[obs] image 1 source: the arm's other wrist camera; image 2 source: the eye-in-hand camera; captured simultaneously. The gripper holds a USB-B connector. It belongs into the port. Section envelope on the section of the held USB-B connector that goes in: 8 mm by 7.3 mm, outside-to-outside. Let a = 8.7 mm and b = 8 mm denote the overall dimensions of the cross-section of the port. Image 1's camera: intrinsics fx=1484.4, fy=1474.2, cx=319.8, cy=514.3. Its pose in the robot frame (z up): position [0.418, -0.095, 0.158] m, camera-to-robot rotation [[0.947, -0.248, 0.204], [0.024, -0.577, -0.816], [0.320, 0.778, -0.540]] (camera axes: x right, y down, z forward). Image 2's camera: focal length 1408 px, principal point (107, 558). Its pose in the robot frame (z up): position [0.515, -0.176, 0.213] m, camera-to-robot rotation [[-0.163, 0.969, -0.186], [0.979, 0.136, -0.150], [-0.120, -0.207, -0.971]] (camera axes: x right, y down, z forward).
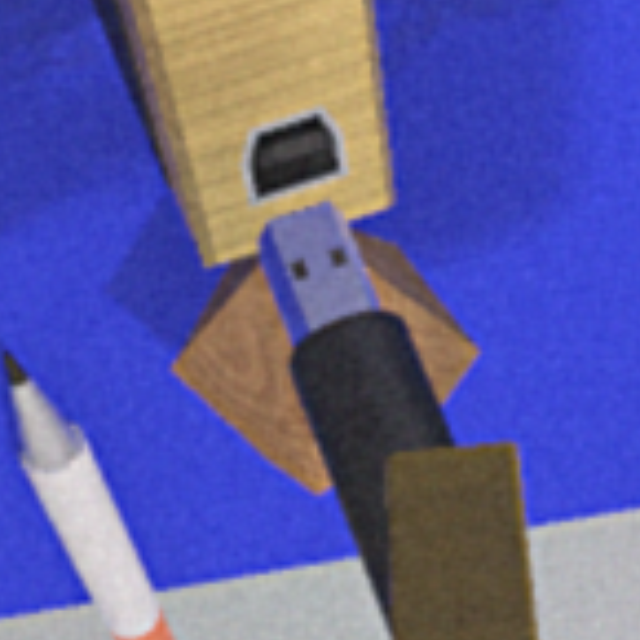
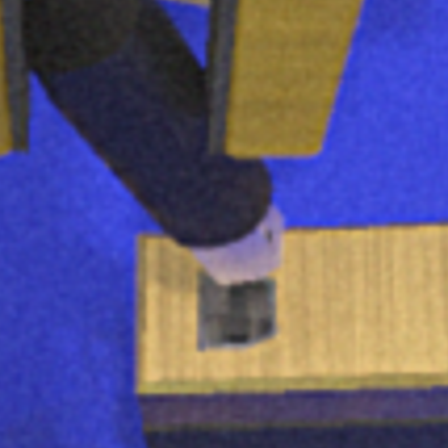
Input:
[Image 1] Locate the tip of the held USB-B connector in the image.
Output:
(299, 228)
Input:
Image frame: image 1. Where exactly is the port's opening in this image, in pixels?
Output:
(292, 155)
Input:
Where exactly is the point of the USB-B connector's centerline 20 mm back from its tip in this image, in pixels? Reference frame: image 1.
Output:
(377, 424)
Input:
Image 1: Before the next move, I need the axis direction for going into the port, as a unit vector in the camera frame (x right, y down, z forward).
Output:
[-0.32, -0.78, 0.54]
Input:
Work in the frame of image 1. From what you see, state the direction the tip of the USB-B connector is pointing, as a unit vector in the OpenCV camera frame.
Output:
[-0.34, -0.90, 0.29]
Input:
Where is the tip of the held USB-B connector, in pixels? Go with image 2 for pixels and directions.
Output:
(251, 247)
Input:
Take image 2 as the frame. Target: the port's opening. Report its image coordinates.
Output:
(237, 309)
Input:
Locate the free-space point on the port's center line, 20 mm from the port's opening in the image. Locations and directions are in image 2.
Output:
(231, 236)
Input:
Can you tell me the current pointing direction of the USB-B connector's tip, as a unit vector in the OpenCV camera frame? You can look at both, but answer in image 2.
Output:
[0.39, 0.20, 0.90]
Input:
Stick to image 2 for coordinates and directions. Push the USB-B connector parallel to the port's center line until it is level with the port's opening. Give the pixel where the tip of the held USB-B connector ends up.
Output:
(253, 286)
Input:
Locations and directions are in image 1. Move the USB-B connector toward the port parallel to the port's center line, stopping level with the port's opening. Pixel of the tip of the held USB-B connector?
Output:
(261, 148)
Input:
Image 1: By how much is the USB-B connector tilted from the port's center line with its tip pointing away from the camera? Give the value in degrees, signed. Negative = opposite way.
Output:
-16
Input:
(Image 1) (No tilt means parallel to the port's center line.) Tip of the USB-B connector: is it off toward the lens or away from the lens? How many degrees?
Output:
Toward the lens, 16°
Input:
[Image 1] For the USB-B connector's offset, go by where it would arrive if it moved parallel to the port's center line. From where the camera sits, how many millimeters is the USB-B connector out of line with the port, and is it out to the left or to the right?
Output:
2.4 mm, to the left
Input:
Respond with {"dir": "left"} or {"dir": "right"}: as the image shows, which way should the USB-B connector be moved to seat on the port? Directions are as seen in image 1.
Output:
{"dir": "right"}
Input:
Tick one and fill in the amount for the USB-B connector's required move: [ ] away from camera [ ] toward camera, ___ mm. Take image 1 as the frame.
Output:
Away from camera, 2.5 mm
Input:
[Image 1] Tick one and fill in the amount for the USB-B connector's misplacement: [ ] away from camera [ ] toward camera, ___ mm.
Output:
Toward camera, 2.5 mm
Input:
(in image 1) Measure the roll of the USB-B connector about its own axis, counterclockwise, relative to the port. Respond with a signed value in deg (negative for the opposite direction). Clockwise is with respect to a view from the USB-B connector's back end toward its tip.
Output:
1
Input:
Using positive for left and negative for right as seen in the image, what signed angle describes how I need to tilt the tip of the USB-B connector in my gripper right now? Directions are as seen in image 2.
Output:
16°
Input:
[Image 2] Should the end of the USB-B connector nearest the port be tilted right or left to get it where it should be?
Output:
left
